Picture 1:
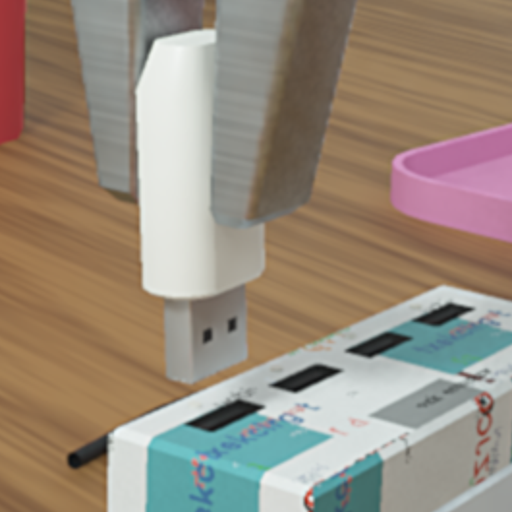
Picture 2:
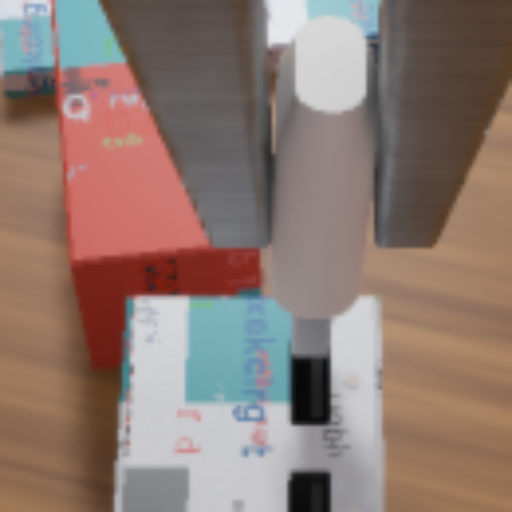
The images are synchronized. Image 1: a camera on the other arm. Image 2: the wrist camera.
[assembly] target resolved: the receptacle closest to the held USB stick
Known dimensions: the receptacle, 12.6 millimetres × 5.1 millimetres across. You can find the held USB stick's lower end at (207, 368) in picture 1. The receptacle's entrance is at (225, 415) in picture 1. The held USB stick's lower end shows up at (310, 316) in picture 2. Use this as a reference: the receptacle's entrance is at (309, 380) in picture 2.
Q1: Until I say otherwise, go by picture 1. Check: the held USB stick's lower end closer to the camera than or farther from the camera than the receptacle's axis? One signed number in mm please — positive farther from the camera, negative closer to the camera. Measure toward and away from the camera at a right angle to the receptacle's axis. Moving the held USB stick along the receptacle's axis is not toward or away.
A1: -3.5

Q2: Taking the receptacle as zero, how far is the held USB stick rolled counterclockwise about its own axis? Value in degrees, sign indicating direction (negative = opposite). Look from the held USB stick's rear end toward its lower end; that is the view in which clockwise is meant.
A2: 0.0

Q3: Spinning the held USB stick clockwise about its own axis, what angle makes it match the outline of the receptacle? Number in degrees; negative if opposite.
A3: 0.0

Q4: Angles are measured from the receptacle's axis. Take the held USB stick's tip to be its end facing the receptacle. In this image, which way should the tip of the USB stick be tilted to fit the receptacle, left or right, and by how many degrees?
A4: Left, 3.2 degrees
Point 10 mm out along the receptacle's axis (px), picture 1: (228, 344)
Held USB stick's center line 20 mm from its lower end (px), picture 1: (203, 221)
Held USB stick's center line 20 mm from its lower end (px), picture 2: (318, 213)
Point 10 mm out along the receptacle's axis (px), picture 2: (309, 336)
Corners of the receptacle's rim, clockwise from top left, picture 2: (289, 338), (330, 338), (330, 424), (289, 424)
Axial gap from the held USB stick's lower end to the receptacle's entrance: 7.8 mm
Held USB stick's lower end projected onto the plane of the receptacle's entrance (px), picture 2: (310, 351)
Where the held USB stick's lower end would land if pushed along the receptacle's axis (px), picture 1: (205, 424)
